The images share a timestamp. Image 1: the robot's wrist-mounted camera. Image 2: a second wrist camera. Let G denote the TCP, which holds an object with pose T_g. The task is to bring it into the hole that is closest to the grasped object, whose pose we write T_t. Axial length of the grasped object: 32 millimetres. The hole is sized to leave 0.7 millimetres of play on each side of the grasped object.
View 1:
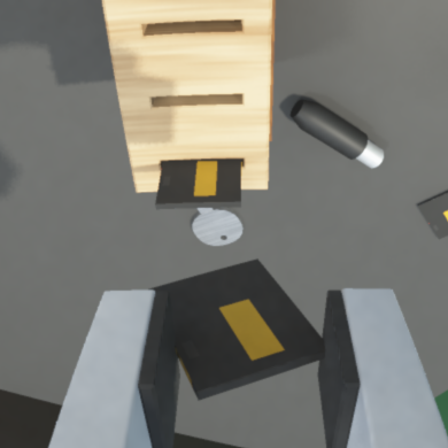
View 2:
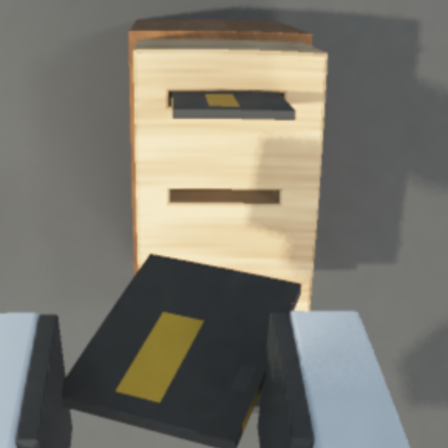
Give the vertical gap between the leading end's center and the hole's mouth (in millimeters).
60.4 mm
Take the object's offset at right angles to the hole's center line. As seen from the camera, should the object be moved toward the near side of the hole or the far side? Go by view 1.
near
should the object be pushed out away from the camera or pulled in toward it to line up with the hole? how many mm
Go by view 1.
pulled in toward the camera, 5.2 mm
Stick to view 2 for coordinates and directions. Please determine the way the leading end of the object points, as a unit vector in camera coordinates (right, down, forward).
[0.36, -0.70, 0.62]
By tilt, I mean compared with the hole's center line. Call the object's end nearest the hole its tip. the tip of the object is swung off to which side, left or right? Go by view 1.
left
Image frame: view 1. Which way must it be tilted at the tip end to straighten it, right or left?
right
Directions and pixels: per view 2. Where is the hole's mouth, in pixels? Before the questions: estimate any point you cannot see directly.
[224, 196]
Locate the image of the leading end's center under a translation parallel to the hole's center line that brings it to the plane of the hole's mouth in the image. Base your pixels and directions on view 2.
[204, 171]
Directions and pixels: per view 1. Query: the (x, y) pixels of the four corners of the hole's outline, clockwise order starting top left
[150, 97], [242, 94], [243, 105], [152, 108]
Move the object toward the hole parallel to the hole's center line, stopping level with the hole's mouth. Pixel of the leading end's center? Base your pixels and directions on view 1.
[215, 117]
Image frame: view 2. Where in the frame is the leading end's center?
[224, 272]
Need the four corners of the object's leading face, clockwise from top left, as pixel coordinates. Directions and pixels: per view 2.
[150, 252], [302, 282], [301, 293], [151, 263]
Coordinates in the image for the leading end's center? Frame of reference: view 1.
[204, 276]
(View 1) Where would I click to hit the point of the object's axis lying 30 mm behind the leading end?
[261, 366]
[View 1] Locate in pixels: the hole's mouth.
[196, 101]
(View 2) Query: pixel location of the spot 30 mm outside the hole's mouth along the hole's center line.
[236, 240]
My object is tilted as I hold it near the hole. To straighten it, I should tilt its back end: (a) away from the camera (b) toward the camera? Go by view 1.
a
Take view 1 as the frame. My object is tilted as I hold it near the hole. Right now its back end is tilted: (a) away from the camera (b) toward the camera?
b
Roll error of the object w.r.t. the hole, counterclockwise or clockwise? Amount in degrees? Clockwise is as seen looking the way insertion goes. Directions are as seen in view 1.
0 degrees
